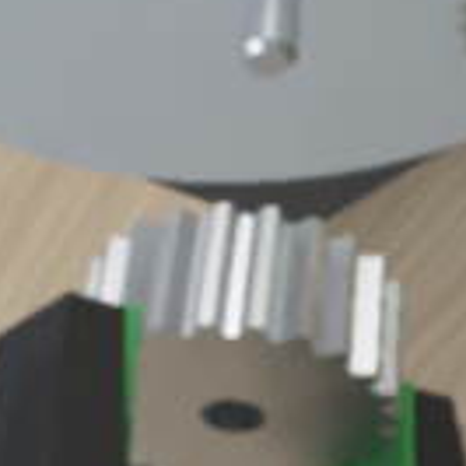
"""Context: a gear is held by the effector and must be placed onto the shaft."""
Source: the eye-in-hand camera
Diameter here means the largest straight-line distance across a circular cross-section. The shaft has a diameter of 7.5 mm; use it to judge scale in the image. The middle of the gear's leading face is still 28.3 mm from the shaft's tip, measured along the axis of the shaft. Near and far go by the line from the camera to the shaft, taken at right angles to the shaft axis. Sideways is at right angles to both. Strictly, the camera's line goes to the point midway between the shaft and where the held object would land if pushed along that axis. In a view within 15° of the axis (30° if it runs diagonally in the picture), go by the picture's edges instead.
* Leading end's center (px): (245, 305)
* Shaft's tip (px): (267, 63)
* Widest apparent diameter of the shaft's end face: 44 px
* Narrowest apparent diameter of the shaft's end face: 27 px
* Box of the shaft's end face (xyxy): [245, 49, 289, 77]
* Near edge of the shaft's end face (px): (268, 49)
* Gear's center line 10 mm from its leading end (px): (236, 382)
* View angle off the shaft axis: 53.9°
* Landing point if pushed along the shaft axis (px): (250, 97)
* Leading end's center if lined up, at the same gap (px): (261, 276)
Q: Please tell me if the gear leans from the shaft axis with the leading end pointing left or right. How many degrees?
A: Right, 6.7°
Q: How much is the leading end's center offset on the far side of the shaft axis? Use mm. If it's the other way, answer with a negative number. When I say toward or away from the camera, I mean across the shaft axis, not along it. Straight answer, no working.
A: +7.1
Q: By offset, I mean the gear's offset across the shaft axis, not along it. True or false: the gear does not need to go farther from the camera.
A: True
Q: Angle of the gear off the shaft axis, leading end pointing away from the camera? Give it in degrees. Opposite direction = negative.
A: +6.7
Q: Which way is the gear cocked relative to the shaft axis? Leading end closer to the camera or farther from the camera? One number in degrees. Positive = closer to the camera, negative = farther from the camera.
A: -6.7
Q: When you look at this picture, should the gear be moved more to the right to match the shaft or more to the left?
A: right
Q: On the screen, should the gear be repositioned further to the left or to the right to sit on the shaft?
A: It should be repositioned further to the right.
